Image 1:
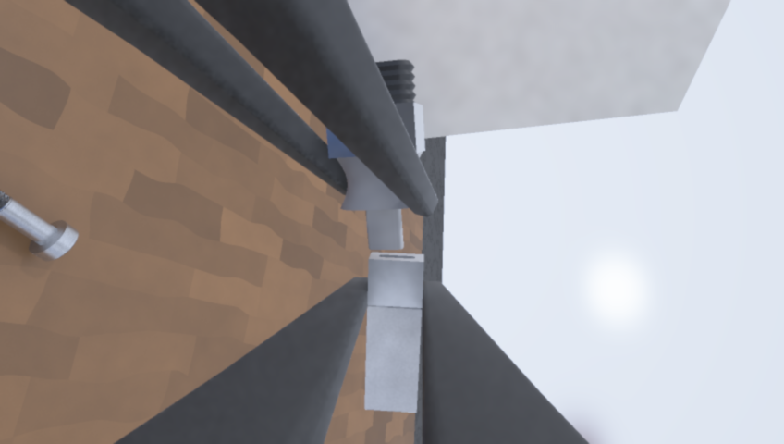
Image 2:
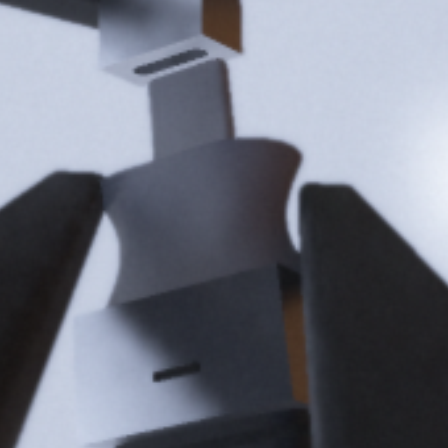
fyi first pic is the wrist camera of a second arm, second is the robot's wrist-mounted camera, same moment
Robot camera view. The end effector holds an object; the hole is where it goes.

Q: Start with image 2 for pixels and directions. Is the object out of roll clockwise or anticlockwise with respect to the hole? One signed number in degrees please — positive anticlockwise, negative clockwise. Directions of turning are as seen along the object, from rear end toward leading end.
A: -8

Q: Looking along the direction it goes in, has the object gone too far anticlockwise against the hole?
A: No

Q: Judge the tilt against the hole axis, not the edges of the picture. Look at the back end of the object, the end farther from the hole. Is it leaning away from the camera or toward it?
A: Toward it

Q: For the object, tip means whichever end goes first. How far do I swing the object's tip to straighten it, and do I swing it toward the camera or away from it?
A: 4°, toward the camera

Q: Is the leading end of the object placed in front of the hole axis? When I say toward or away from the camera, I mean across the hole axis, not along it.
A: Yes

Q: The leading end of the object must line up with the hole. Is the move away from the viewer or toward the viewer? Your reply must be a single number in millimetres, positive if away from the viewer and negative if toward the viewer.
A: 2.4

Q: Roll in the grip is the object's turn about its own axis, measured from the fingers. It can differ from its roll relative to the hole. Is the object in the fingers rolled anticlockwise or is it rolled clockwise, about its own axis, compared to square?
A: Anticlockwise

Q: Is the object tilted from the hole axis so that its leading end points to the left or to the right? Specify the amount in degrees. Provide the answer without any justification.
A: Left, 4°

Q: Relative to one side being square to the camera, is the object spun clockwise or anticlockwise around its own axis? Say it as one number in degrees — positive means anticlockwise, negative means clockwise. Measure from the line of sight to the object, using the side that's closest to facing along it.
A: 28
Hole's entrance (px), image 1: (397,256)
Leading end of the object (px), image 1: (386,248)
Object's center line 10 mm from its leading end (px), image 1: (383,211)
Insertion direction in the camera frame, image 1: [-0.04, 0.98, 0.18]
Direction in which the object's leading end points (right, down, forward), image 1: [0.07, 0.98, 0.18]
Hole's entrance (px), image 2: (169,62)
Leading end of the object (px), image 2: (187,72)
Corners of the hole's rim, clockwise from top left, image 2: (128,69), (197,47), (212,54), (143,76)
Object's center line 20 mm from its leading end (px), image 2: (204,258)
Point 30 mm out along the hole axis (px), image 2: (170,349)
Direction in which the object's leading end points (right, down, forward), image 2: [-0.09, -0.86, 0.50]
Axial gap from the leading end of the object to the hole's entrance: 2.2 mm
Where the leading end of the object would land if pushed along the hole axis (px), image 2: (186,53)
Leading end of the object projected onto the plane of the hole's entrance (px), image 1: (385,256)

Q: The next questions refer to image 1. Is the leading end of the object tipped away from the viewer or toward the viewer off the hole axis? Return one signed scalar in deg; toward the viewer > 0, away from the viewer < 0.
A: 0

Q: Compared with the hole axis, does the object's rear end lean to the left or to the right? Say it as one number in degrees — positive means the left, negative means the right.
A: 6

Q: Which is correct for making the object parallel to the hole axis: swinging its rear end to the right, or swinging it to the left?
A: Right
